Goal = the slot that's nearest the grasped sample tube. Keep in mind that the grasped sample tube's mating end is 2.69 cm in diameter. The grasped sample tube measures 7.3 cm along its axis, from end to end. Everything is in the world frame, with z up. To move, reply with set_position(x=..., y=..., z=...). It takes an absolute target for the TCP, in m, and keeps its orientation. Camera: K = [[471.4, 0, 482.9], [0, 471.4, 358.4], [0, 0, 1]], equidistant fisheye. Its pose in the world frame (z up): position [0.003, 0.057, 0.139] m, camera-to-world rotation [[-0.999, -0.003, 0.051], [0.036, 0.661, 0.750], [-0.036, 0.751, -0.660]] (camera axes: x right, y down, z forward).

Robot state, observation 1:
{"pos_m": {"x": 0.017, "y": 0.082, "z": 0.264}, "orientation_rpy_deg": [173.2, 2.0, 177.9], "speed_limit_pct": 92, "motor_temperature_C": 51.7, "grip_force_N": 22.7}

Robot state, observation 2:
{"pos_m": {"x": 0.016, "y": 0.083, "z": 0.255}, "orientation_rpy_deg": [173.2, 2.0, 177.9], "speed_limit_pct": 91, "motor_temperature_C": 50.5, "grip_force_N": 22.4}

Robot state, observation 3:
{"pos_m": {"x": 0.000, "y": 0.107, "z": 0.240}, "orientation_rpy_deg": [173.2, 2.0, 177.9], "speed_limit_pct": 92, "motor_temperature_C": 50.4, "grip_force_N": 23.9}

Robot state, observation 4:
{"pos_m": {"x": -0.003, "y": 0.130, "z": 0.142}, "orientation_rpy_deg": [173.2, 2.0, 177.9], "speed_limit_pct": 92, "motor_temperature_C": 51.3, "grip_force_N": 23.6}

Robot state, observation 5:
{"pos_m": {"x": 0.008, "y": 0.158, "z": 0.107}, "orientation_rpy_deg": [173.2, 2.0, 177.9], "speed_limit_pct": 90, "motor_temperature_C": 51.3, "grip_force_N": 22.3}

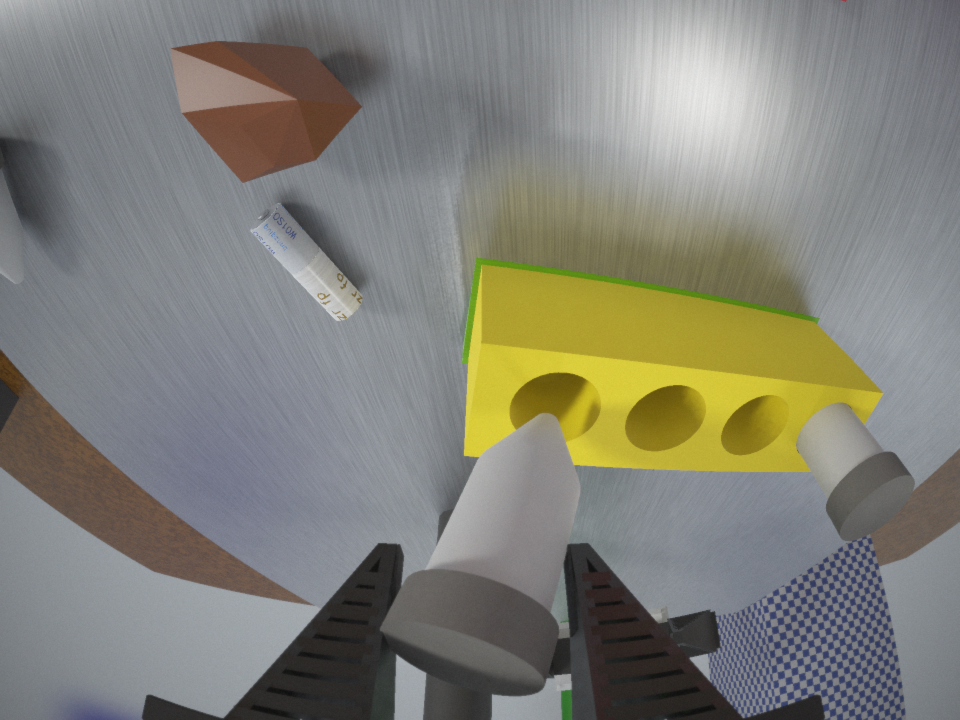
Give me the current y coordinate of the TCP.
0.158

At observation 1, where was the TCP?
{"x": 0.017, "y": 0.082, "z": 0.264}

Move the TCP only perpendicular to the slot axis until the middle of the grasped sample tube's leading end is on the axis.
set_position(x=0.005, y=0.158, z=0.107)

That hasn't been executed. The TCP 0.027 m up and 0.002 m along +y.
set_position(x=0.008, y=0.160, z=0.134)
